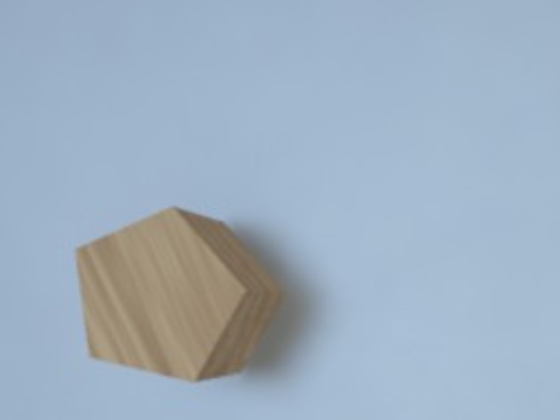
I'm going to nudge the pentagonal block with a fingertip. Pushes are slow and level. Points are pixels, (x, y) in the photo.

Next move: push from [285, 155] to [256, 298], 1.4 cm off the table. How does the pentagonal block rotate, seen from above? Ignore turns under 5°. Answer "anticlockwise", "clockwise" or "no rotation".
clockwise
